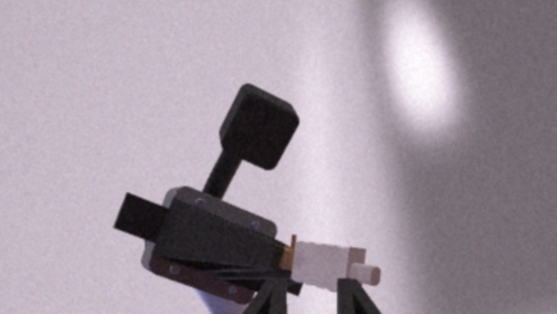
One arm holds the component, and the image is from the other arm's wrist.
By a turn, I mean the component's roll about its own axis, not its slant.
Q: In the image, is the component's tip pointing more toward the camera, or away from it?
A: Toward

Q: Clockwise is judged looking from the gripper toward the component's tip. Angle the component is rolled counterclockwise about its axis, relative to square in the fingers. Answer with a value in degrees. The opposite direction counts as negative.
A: -14.5

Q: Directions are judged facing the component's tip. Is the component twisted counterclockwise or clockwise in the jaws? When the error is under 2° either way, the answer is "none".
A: Counterclockwise

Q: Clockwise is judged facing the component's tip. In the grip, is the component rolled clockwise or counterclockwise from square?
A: Counterclockwise
